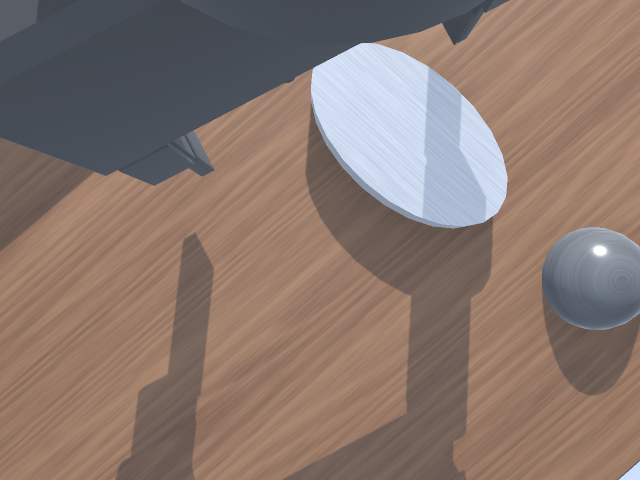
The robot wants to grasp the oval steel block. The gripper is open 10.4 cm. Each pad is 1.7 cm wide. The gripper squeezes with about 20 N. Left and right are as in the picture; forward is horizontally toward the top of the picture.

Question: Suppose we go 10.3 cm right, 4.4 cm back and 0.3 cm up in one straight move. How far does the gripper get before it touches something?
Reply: All the way
